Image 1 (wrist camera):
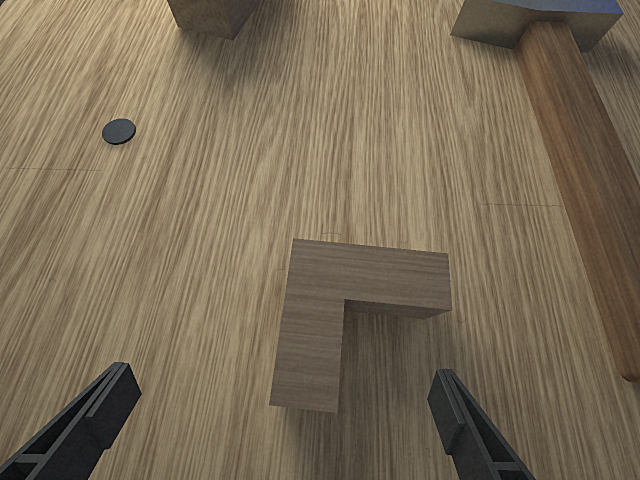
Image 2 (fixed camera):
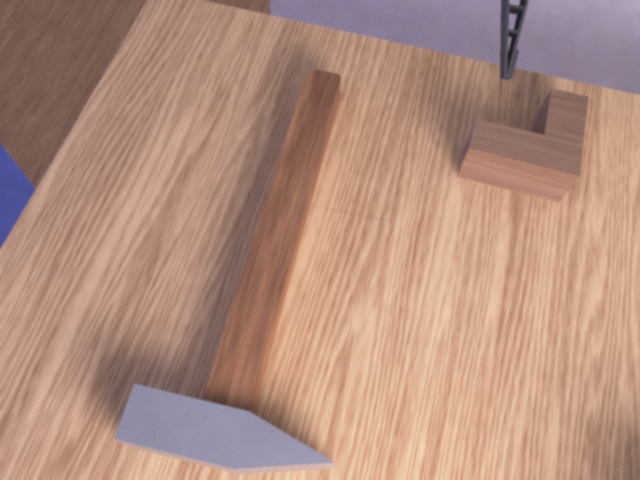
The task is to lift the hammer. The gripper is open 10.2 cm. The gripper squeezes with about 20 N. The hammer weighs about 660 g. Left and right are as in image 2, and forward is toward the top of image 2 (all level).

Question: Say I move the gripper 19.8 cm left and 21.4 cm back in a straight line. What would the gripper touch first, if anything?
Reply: Nothing
